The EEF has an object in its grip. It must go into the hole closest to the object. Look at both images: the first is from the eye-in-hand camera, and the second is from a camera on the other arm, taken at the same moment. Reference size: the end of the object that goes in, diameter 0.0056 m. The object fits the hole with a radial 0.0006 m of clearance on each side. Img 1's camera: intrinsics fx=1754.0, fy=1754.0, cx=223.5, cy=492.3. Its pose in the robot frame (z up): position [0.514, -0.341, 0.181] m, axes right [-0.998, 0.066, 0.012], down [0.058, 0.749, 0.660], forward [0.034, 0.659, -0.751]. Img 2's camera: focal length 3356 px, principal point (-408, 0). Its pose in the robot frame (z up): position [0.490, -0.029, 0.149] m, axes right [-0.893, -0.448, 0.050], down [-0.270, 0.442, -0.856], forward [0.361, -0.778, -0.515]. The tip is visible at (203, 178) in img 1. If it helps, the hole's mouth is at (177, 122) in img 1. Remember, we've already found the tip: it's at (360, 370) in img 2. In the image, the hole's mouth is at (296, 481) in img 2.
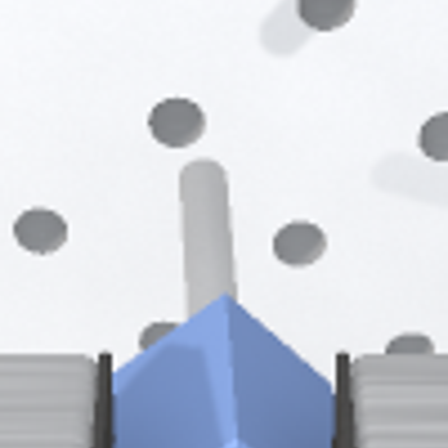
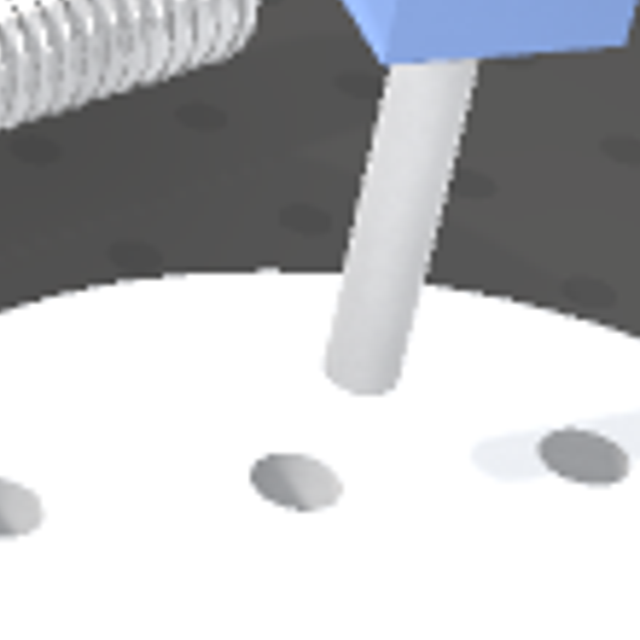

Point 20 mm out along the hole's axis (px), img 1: (175, 211)
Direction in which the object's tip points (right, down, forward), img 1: [-0.05, -0.72, 0.69]
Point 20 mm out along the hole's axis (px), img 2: (340, 266)
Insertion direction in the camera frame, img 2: [-0.05, 0.86, 0.51]
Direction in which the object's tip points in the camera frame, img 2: [-0.04, 0.81, 0.59]
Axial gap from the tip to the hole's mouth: 12.2 mm
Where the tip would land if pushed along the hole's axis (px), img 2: (333, 500)
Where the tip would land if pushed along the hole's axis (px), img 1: (202, 126)
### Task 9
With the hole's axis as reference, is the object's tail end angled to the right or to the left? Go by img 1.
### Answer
Right
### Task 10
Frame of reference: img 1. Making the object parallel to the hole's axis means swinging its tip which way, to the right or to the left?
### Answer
Right
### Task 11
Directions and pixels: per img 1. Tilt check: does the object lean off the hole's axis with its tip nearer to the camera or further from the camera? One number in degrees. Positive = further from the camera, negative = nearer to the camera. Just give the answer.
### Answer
-5
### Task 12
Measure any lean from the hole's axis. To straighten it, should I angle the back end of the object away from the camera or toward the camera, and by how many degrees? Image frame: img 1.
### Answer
Toward the camera, 5 degrees
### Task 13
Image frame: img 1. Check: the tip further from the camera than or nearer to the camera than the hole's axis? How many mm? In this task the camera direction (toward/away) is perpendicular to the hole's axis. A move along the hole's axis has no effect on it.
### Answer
Further, 0.5 mm
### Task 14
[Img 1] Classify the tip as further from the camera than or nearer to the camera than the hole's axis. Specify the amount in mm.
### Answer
Further, 0.5 mm
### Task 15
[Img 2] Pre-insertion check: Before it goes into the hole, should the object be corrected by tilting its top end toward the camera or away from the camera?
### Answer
Its top end should be tilted 5° away from the camera.
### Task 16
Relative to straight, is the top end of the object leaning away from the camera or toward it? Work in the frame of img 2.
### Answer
It leans 5 degrees toward the camera.
